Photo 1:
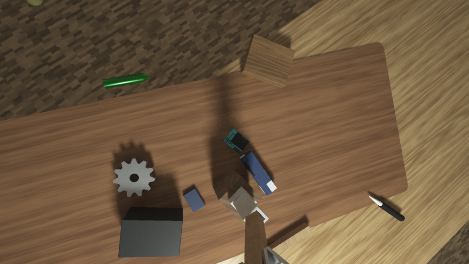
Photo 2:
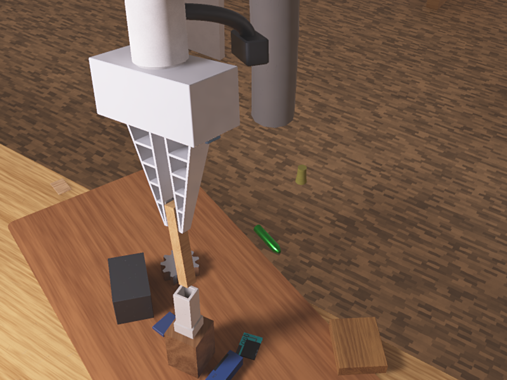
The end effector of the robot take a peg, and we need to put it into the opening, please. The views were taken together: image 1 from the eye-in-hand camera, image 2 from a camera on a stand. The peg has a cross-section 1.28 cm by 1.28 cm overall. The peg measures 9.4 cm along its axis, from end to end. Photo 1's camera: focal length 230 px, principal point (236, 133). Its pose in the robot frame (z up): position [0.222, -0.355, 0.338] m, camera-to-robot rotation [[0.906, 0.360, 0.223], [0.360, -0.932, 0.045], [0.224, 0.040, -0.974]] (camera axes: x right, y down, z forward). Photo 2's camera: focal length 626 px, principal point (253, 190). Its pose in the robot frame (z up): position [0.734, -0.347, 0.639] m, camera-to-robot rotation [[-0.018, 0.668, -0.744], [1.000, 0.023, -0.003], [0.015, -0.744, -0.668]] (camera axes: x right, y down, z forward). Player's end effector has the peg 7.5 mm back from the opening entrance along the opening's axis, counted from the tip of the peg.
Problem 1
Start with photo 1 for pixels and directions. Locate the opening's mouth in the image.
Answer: (256, 219)
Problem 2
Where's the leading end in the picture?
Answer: (254, 219)
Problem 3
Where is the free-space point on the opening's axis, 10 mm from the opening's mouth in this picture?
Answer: (259, 223)
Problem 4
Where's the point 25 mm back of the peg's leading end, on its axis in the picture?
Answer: (255, 231)
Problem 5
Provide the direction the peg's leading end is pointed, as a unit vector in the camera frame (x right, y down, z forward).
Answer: [0.05, -0.06, 1.00]
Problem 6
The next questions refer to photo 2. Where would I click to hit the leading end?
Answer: (187, 283)
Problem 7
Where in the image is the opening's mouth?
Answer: (186, 291)
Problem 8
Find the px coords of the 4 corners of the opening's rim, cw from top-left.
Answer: (183, 284), (194, 289), (188, 298), (177, 293)
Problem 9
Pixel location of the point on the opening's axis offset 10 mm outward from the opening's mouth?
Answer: (185, 285)
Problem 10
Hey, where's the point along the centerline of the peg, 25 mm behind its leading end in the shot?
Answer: (184, 263)
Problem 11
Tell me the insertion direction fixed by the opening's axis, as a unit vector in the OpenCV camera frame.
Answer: [-0.02, 0.74, 0.67]
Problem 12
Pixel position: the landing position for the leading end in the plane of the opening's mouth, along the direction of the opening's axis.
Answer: (188, 287)
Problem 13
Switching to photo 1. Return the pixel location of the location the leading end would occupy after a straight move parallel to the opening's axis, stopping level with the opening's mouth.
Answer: (252, 216)
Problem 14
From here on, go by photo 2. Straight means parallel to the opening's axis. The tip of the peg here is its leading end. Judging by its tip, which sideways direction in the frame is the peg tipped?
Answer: Right
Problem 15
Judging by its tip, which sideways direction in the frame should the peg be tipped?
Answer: Left
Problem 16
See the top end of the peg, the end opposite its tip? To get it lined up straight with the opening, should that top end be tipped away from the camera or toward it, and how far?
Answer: Toward the camera, 15 degrees.
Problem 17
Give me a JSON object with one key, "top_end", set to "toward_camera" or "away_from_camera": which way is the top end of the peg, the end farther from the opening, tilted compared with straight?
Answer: {"top_end": "away_from_camera"}
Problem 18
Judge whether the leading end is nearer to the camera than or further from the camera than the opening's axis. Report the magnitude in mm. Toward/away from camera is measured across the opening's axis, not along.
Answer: 4.8 mm further
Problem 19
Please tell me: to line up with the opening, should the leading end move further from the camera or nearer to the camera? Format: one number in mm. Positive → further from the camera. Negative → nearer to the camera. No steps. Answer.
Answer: -4.8
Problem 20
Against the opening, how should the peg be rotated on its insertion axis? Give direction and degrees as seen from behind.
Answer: Anticlockwise 13°
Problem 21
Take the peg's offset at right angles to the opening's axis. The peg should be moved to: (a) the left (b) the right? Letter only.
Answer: a
